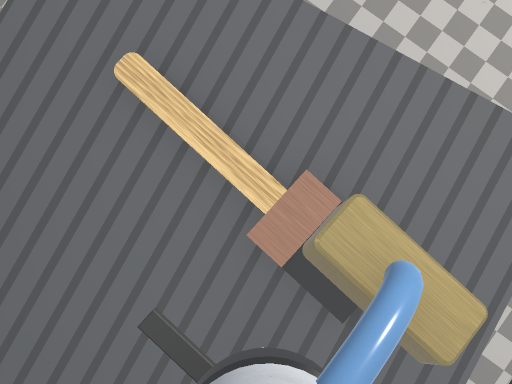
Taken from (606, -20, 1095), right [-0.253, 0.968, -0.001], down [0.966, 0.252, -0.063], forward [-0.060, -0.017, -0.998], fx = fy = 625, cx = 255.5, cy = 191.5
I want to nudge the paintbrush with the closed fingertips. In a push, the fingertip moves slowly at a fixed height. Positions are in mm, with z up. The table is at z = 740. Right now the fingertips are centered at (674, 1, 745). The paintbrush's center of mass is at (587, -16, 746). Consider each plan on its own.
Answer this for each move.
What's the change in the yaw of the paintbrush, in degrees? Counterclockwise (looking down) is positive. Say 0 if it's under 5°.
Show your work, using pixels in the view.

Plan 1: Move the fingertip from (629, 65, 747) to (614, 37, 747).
Center of mass: (272, 199)
Path: (395, 310) to (353, 272)
The line of the push goes through the center of mass.
That leaves almost no lever to turn it.
Answer: 0

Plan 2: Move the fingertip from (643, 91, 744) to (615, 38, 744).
Center of mass: (272, 199)
Path: (433, 347) to (353, 274)
The line of the push goes through the center of mass.
That leaves almost no lever to turn it.
Answer: 0
